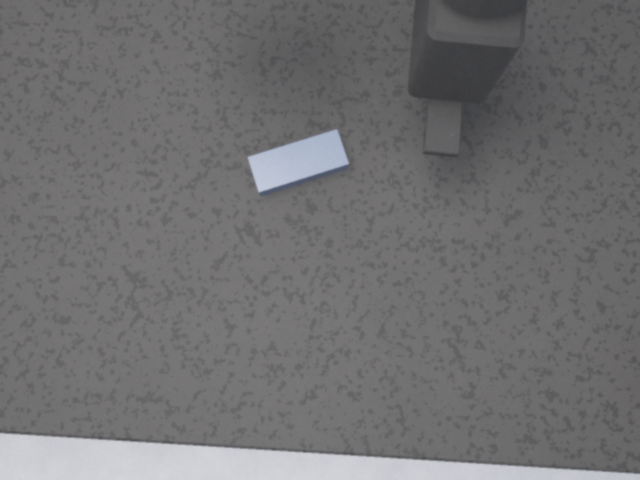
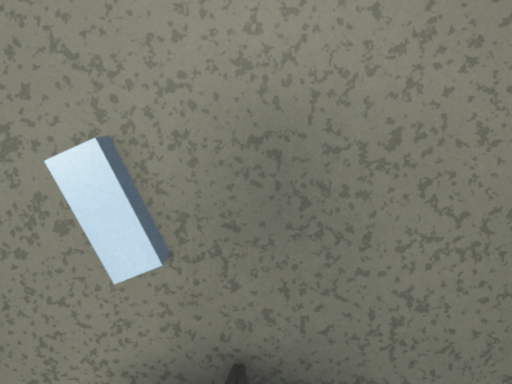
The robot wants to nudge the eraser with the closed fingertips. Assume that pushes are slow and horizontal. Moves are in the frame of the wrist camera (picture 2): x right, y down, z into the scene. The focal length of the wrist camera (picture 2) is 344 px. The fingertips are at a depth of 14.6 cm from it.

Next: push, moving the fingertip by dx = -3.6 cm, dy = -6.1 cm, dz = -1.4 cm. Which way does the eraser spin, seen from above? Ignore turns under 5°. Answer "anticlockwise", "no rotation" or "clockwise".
anticlockwise
